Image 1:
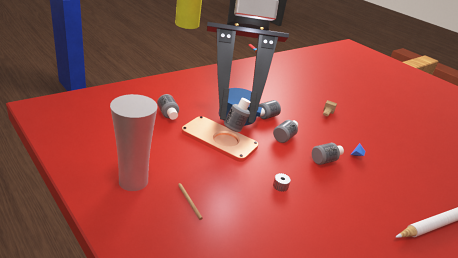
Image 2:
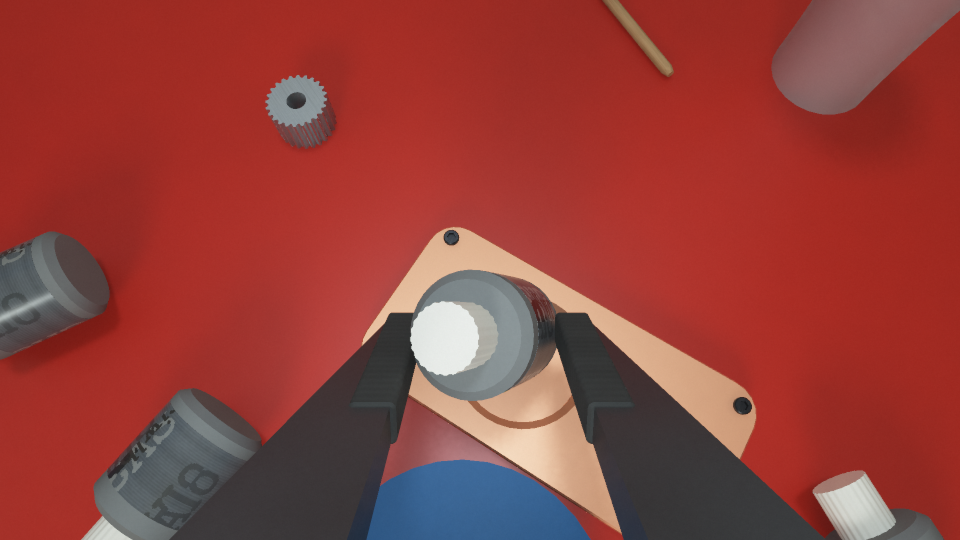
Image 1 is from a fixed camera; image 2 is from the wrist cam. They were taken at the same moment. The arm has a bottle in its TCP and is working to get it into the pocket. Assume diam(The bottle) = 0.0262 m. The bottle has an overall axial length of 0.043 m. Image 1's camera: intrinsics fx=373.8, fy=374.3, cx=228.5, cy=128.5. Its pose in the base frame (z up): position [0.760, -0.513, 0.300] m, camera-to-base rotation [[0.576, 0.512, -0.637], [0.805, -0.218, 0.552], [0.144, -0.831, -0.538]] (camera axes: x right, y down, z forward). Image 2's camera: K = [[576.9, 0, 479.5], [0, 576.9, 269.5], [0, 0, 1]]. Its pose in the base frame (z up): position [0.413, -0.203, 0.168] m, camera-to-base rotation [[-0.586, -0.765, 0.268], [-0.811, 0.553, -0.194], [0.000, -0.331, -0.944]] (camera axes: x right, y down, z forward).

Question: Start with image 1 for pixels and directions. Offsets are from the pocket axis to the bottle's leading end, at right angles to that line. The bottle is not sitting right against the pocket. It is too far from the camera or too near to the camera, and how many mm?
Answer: Too near to the camera, by 3.1 mm.
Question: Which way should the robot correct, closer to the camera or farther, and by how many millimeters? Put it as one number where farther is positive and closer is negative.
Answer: +3.1 mm
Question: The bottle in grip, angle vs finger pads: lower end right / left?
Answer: Left
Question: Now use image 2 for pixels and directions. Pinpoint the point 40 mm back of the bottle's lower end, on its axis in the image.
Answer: (450, 337)
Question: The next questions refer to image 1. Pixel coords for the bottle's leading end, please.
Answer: (231, 128)
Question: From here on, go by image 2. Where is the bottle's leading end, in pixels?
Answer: (508, 329)
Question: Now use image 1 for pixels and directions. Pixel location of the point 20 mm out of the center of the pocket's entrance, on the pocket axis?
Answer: (228, 126)
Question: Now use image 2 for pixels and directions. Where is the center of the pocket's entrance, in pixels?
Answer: (521, 359)
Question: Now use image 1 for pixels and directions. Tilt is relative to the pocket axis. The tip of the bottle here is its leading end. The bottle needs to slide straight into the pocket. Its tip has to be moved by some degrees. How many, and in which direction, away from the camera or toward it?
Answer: 17 degrees, away from the camera.
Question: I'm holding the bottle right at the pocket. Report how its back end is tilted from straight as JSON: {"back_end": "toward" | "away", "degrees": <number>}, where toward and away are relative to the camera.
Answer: {"back_end": "away", "degrees": 17}
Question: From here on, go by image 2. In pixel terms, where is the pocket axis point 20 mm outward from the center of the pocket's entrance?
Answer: (527, 344)
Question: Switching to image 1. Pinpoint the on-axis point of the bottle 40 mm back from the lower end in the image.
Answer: (245, 102)
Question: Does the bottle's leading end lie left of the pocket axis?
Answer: No
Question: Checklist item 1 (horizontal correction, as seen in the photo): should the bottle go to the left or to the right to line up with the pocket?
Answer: Left
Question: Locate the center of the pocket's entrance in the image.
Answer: (226, 138)
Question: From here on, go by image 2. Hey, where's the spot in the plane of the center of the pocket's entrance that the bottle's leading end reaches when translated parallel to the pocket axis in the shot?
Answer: (505, 346)
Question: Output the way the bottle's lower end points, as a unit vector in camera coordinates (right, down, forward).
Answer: [0.31, 0.06, 0.95]
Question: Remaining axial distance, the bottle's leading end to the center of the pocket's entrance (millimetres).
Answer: 20.5 mm
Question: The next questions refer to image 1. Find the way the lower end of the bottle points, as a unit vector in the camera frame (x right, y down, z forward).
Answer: [-0.44, 0.86, 0.26]
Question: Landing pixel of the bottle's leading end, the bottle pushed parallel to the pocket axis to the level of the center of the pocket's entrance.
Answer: (229, 140)
